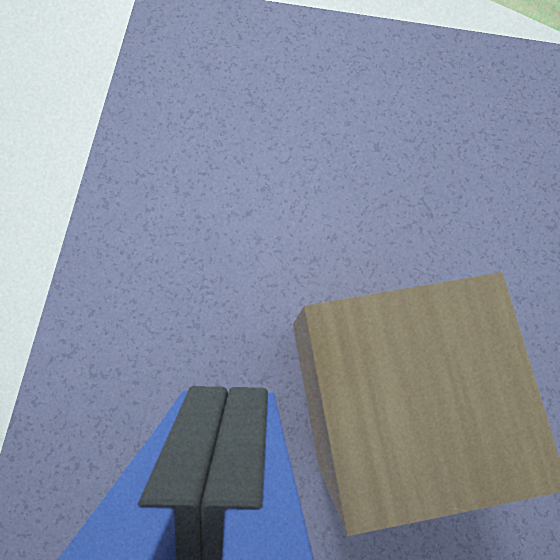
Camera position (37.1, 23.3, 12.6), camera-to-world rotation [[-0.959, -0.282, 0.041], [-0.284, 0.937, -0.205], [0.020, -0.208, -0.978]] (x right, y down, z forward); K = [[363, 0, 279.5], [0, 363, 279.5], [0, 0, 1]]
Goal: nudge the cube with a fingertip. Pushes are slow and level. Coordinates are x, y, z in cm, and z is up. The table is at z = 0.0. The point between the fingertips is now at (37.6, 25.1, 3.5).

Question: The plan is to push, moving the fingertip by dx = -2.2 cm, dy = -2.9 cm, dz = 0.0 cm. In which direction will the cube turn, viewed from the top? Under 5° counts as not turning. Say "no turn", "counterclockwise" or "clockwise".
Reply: clockwise

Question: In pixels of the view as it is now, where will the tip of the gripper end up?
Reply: (348, 333)

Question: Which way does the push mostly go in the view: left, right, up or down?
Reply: right
